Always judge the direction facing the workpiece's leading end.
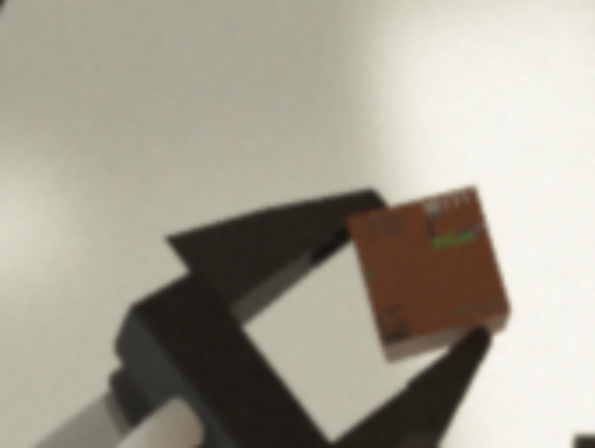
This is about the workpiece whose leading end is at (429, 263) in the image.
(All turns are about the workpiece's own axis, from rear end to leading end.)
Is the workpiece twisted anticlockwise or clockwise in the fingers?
Clockwise
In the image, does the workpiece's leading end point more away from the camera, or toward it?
Toward
